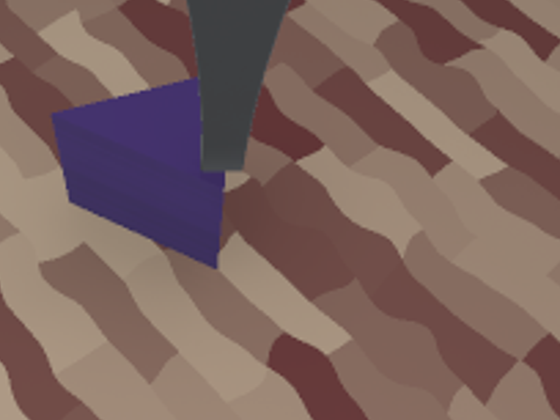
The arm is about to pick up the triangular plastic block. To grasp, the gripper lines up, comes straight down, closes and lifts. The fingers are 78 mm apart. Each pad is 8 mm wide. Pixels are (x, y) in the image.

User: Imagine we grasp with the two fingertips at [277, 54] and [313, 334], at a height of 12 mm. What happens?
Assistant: The fingers miss it, and close on air.
